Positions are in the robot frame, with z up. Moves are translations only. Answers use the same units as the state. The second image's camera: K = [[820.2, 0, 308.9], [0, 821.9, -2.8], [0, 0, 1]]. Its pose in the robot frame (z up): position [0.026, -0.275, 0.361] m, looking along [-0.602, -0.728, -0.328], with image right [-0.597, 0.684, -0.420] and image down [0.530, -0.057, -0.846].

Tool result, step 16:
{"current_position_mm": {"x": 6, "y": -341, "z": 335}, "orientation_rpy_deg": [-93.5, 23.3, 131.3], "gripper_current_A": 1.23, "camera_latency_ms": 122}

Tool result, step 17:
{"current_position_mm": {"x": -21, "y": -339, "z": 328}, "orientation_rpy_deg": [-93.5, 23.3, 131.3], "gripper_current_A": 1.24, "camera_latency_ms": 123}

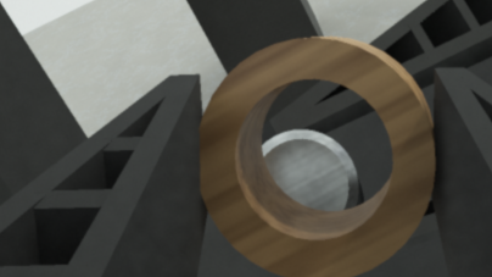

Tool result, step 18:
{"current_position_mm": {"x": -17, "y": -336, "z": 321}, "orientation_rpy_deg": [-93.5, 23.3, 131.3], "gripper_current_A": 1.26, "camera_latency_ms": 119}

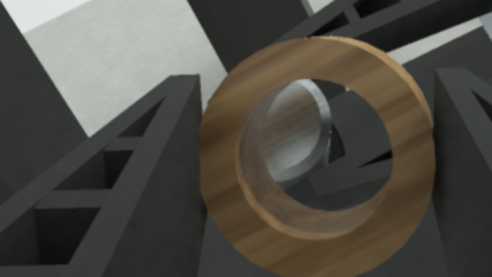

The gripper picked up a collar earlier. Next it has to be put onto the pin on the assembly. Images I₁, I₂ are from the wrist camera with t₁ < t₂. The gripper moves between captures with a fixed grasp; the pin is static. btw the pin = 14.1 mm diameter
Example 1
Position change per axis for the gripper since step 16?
{"x": -23, "y": 5, "z": -14}
